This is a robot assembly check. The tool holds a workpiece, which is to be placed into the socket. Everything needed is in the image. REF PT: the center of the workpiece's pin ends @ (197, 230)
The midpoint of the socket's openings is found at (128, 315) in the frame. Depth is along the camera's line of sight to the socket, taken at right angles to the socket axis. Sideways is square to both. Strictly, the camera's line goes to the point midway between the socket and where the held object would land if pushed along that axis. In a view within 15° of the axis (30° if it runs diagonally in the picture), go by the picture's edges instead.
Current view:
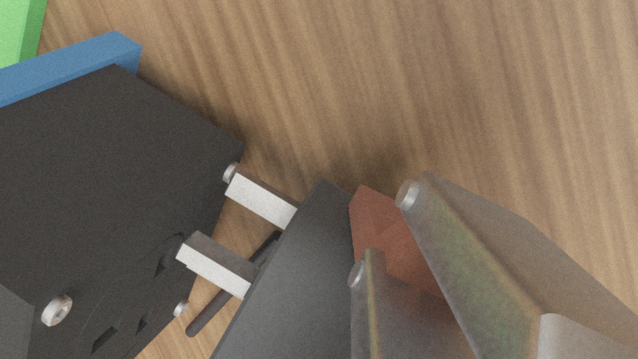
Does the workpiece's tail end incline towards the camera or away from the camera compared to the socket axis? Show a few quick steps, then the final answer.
If it were straight, the workpiece would be seen about 74° from end-on
It's seen about 82° from end-on
Its tail end leans 82 - 74 = 8° away from the camera, so its tip points towards the camera
Final answer: Away

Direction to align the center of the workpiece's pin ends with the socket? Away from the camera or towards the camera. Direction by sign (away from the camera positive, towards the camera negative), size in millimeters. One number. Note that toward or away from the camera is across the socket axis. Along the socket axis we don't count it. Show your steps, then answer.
Tip at (197, 230), socket at (128, 315)
Gap along the axis ≈ 4.1 mm
Pushed straight in, it lands at (182, 221)
Its miss has a component of 11.5 px towards the camera
Scale that way ≈ 1.25 px/mm
Offset = 11.5 / 1.25 = 9.2 mm
Final answer: 9.2

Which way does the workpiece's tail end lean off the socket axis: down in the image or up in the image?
Up

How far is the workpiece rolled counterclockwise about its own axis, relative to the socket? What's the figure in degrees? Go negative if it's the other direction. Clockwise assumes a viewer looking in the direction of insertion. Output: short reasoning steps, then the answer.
Across its tip, its midline runs from (172, 278) to (223, 179)
Matched to the socket, that would run from (179, 270) to (217, 186)
So it's rolled about 16° clockwise
Final answer: -16

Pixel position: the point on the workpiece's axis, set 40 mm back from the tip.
(348, 321)

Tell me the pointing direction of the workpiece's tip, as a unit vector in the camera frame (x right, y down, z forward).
[-0.86, -0.51, 0.02]

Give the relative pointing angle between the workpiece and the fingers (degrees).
78°

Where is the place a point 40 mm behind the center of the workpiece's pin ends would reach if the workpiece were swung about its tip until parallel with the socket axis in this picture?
(346, 327)
